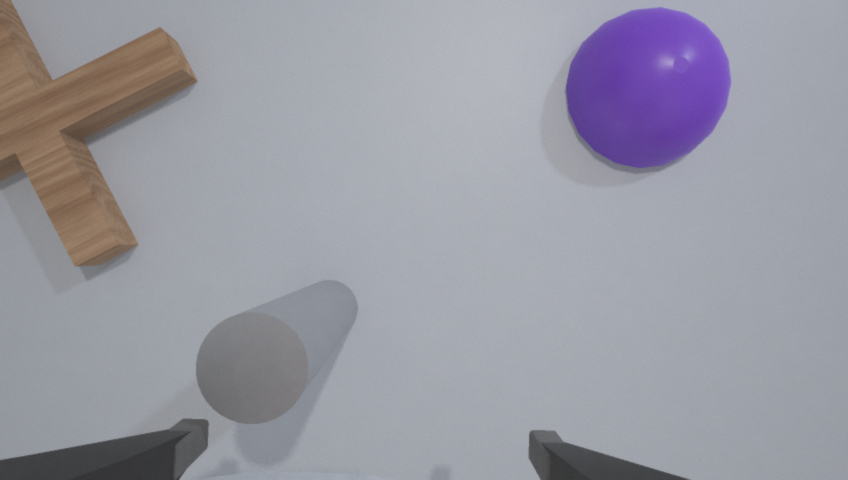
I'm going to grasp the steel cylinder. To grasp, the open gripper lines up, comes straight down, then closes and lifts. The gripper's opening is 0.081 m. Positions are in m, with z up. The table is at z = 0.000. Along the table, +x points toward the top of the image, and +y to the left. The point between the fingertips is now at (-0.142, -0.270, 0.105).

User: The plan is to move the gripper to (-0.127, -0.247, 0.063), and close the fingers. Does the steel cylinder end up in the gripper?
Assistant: Yes

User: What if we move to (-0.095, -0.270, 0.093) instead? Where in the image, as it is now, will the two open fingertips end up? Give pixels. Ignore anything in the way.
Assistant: (226, 249) and (518, 260)

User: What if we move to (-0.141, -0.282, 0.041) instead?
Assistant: (306, 370) and (522, 377)
